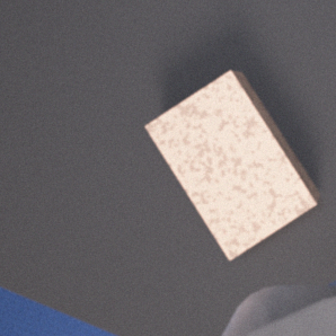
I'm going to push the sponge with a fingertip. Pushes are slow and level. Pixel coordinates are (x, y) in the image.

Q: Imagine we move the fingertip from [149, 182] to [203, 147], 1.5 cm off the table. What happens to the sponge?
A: It slides, and turns clockwise by about 20° (seen from above).

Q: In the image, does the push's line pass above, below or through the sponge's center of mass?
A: Above it
